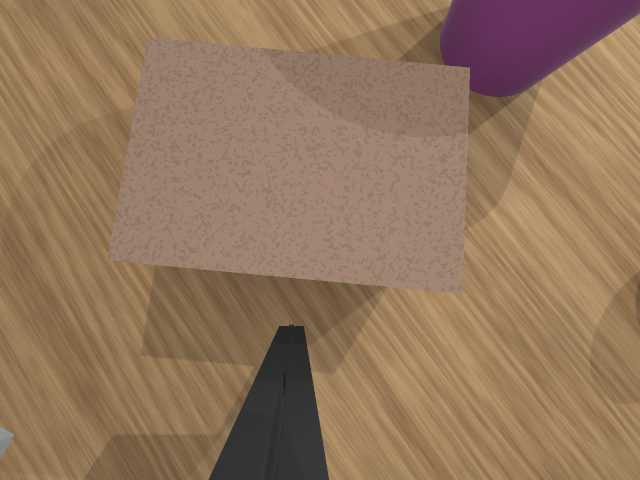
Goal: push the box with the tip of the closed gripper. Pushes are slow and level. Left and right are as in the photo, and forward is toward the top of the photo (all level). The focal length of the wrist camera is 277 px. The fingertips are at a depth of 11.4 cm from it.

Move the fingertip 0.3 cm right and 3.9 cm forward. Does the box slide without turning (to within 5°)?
Yes

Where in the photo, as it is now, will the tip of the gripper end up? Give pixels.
(301, 243)
